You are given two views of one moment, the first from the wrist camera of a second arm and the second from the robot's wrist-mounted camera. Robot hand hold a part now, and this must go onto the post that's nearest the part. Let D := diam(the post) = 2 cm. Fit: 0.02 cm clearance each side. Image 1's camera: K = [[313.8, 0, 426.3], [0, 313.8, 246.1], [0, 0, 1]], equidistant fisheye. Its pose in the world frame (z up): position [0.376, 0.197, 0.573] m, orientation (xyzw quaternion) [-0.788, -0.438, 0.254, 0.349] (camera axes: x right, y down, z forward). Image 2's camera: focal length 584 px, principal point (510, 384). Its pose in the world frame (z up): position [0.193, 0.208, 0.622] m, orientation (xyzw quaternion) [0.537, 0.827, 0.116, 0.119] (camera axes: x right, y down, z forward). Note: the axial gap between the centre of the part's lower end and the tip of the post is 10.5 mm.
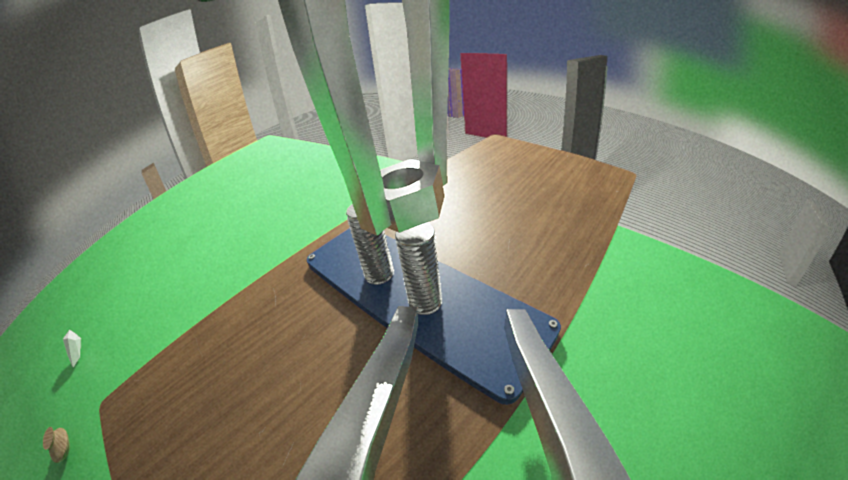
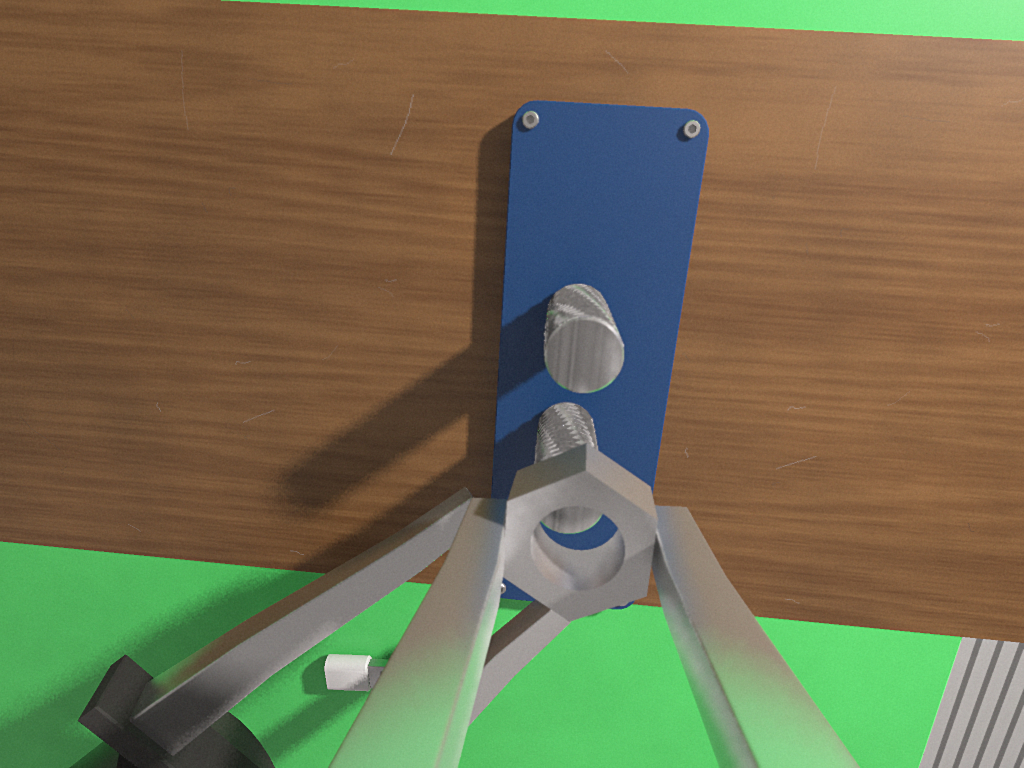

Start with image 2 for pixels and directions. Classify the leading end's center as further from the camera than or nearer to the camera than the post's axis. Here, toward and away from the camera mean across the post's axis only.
nearer
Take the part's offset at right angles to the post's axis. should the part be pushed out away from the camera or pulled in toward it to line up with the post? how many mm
pushed out away from the camera, 3.4 mm
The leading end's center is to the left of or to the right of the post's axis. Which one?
right
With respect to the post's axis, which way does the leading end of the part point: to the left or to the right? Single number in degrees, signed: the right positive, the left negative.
3
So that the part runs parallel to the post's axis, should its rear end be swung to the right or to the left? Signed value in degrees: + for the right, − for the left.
3
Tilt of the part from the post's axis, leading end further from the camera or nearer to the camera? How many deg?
further, 4 degrees
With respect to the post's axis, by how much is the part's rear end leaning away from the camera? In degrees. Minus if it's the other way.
-4
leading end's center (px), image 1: (409, 209)
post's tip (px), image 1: (414, 231)
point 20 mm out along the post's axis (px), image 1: (409, 195)
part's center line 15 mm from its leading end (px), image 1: (401, 181)
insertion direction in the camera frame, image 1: [0.09, 0.77, 0.63]
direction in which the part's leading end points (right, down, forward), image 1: [0.19, 0.76, 0.63]
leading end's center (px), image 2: (579, 512)
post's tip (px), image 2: (568, 503)
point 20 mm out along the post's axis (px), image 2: (570, 547)
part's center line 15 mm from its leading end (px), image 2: (577, 544)
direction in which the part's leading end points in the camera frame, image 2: [0.14, -0.25, 0.96]
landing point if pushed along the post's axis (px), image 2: (577, 491)
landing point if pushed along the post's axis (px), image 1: (411, 227)
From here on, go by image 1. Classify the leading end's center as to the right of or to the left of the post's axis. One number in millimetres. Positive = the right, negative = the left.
-1.0
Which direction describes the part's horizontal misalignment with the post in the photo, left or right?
Left
